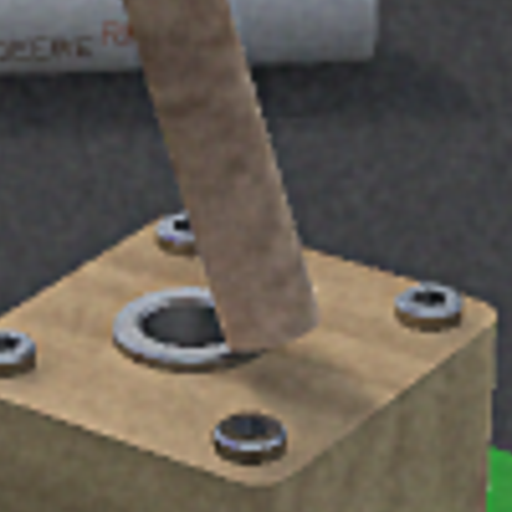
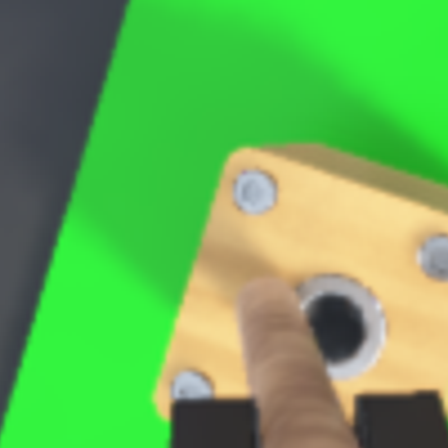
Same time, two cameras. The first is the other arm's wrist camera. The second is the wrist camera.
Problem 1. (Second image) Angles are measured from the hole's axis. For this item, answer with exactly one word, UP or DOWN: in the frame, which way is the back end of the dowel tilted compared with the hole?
DOWN
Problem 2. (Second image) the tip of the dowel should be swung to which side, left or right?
right
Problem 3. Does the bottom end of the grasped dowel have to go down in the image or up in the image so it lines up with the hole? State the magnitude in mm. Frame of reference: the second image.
2.5 mm down
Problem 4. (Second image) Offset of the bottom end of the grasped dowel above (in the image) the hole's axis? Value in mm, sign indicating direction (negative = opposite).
2.5
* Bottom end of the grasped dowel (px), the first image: (273, 331)
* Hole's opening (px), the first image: (191, 321)
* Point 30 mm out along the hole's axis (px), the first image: (192, 20)
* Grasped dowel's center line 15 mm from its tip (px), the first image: (228, 178)
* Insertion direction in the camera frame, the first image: [0.03, 0.90, 0.44]
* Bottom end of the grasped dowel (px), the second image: (267, 308)
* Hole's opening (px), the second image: (331, 328)
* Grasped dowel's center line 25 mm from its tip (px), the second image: (281, 356)
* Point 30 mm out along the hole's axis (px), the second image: (276, 370)
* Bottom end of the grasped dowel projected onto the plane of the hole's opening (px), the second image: (270, 306)
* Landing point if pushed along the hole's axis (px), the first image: (273, 346)
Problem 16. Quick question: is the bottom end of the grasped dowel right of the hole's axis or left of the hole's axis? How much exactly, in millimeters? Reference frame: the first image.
7.6 mm right
